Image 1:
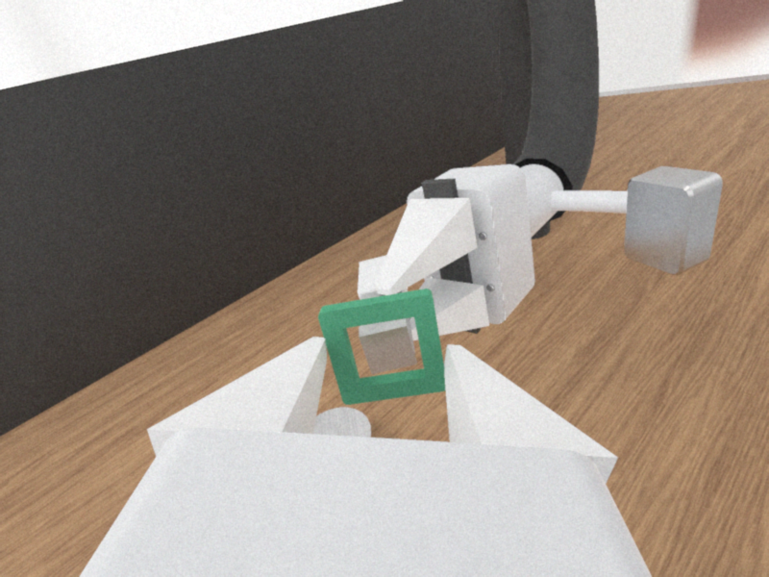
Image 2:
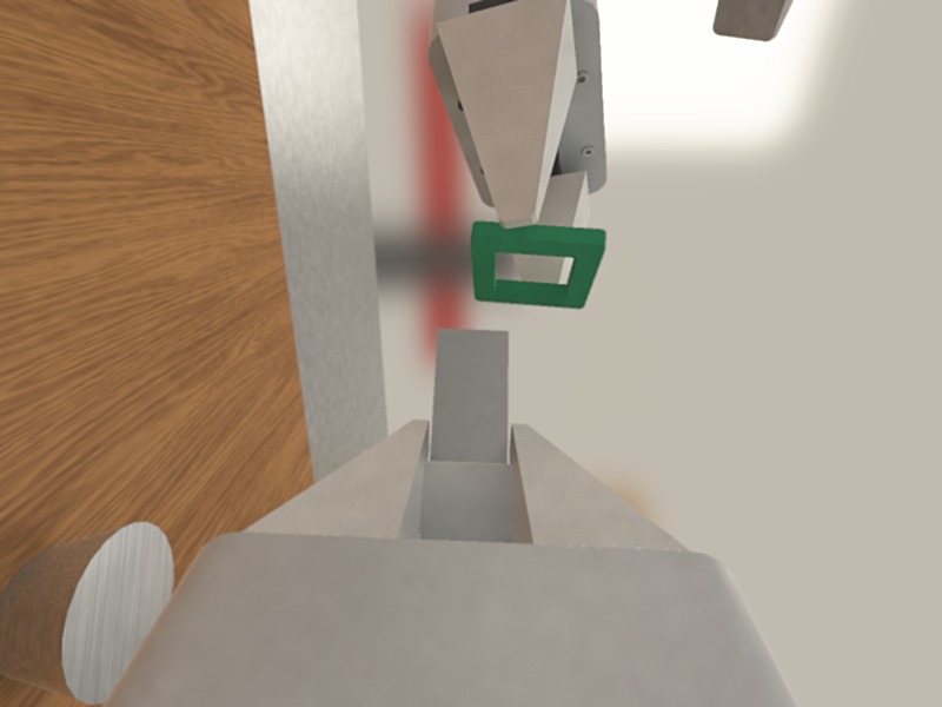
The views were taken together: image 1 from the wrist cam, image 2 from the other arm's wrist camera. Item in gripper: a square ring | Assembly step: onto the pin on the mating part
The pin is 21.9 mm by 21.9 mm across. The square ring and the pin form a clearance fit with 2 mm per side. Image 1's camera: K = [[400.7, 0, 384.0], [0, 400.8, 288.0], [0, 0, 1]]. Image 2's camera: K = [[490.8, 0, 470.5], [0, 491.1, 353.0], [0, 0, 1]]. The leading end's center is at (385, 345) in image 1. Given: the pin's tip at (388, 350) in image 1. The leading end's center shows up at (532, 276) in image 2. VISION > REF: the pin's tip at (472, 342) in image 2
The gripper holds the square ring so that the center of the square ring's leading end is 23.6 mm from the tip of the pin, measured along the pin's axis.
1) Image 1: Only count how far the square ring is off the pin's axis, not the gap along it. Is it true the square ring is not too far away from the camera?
Yes
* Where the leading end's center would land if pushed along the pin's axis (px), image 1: (383, 313)
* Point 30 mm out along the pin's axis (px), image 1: (391, 396)
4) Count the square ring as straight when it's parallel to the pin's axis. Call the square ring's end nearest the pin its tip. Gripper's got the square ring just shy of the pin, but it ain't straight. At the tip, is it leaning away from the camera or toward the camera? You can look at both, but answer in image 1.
Away
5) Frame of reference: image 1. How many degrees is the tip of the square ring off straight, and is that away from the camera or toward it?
4°, away from the camera
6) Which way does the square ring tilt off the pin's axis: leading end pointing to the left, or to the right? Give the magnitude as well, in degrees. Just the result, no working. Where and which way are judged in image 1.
3° right
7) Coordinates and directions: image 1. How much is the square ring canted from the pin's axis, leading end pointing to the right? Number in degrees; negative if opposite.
3
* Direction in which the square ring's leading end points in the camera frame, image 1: [0.03, -0.40, 0.92]
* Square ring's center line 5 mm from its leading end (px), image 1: (385, 352)
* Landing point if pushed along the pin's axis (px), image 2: (533, 341)
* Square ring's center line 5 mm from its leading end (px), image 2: (533, 264)
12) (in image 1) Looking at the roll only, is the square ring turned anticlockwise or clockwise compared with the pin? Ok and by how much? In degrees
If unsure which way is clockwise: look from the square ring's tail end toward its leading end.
3° clockwise
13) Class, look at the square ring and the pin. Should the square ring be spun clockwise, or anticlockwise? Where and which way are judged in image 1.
anticlockwise
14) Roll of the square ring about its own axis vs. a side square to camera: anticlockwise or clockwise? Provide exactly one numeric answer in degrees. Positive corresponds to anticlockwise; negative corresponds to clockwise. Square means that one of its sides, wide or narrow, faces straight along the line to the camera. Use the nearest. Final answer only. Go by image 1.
14
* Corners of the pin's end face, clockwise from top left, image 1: (358, 337), (406, 325), (417, 364), (371, 374)
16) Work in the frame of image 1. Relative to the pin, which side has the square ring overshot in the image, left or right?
Left
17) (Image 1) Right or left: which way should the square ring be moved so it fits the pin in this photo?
right
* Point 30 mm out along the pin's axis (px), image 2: (475, 262)
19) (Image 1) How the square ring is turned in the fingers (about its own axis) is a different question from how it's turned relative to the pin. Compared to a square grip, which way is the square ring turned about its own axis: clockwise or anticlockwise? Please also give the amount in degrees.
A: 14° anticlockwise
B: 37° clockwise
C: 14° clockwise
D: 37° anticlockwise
A
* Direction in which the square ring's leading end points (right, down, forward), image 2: [-0.11, 0.92, -0.38]
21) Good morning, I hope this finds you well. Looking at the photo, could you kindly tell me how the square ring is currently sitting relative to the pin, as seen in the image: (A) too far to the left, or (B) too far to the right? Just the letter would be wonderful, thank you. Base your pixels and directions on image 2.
B
